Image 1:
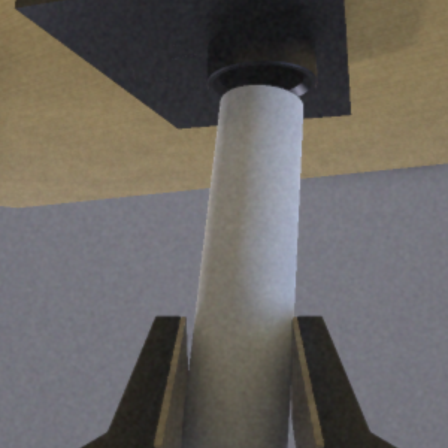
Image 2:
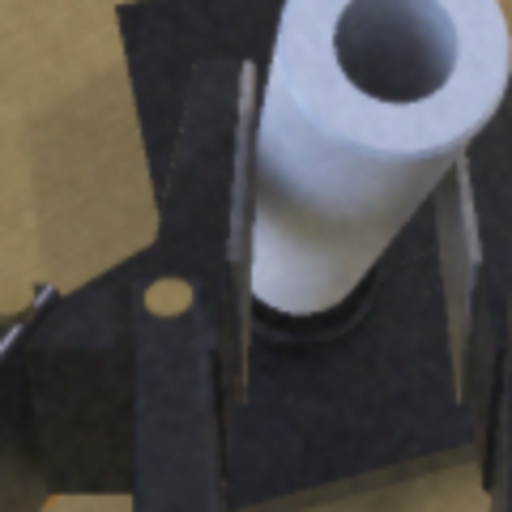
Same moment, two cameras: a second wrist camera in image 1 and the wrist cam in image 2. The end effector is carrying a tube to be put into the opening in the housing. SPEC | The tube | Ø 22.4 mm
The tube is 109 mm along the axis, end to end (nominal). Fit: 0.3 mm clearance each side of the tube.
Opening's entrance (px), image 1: [261, 86]
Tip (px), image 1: [261, 106]
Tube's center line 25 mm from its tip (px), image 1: [254, 194]
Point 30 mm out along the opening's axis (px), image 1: [263, 194]
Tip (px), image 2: [301, 246]
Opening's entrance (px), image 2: [300, 256]
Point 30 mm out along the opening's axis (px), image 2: [299, 195]
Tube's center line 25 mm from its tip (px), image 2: [314, 217]
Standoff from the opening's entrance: 6.0 mm
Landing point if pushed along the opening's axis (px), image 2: [301, 257]
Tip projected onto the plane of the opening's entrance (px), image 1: [261, 85]
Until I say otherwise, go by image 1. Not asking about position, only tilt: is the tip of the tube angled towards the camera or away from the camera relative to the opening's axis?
Away
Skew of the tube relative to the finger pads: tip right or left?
Right
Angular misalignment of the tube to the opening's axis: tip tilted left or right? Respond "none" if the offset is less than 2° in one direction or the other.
Right
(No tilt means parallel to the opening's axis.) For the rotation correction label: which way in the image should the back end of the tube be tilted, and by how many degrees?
Right, 5°
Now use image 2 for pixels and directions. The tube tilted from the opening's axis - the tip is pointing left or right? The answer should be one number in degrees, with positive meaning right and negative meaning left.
-5
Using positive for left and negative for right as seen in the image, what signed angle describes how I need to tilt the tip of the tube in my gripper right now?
-5°
